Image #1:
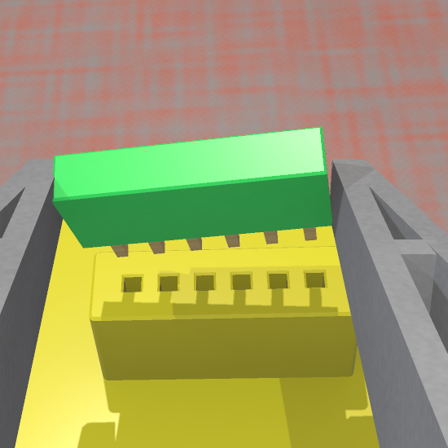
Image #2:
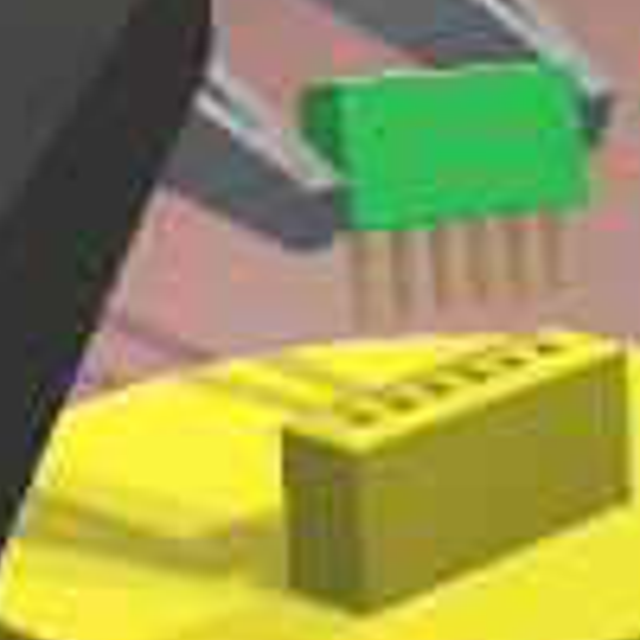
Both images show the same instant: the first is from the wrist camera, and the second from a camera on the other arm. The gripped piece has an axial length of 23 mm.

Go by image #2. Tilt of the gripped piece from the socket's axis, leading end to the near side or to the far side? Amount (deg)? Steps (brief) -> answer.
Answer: If it were straight, the gripped piece would be seen about 73° from end-on
It's seen about 87° from end-on
Its rear end leans 87 - 73 = 14° to the far side, so its leading end points to the near side
So: near side, 14°

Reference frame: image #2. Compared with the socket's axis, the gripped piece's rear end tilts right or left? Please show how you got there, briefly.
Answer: Leading end at [468, 307]
20 mm back along its center line: [443, 103]
If it were straight, that would be at [458, 107]
The difference has a component of 14.4 px left
At about 10.32 px/mm, that's 14.4 / 10.32 = 1.4 mm
Its rear end leans asin(1.4 / 20) = 4° that way, so its leading end points right
So: left

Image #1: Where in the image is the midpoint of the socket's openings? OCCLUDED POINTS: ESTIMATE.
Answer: [223, 281]

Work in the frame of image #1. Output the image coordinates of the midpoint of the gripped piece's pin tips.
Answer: [215, 243]

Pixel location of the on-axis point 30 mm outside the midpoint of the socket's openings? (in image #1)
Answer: [216, 132]

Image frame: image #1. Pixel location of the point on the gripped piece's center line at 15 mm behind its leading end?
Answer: [196, 194]

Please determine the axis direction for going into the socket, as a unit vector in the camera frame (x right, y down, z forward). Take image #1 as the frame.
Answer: [0.08, 0.67, 0.74]

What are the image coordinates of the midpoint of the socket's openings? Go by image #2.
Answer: [459, 381]

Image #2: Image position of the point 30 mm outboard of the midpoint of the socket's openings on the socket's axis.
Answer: [444, 83]

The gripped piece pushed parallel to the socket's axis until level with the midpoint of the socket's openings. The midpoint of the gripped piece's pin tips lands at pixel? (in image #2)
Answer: [471, 381]

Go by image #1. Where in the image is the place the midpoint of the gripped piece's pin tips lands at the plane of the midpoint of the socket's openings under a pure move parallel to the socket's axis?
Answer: [216, 276]
